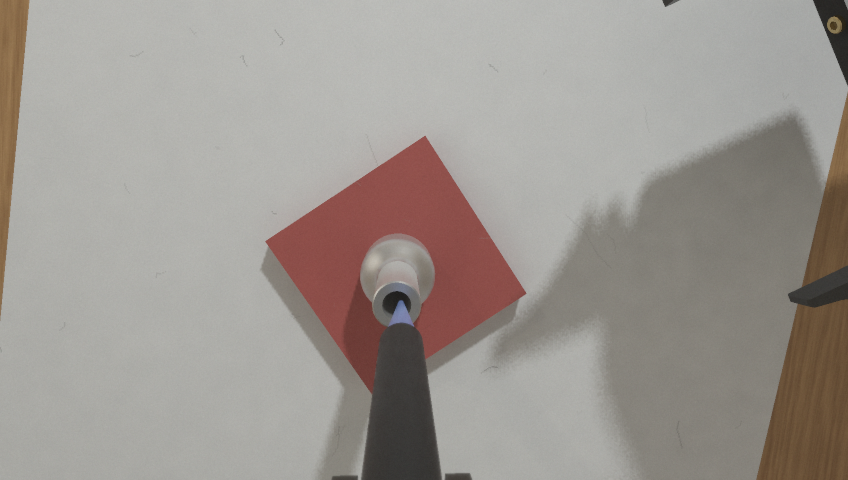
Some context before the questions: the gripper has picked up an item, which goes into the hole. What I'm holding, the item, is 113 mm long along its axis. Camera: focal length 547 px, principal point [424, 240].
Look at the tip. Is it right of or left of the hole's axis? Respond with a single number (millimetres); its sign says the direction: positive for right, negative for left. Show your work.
Tip at [401, 302], hole at [396, 305]
Gap along the axis ≈ 0.1 mm
Pushed straight in, it lands at [401, 302]
Its miss has a component of 4.3 px right
Scale that way ≈ 3.84 px/mm
Offset = 4.3 / 3.84 = 1.1 mm
Final answer: 1.1
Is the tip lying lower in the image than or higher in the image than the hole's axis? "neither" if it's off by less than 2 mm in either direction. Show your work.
Tip at [401, 302], hole at [396, 305]
Gap along the axis ≈ 0.1 mm
Pushed straight in, it lands at [401, 302]
Its miss has a component of 2.6 px up in the image
Scale that way ≈ 3.77 px/mm
Offset = 2.6 / 3.77 = 0.7 mm
Final answer: neither
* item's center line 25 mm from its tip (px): [401, 328]
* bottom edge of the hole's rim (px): [396, 319]
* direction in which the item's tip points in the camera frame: [-0.04, -0.10, 0.99]
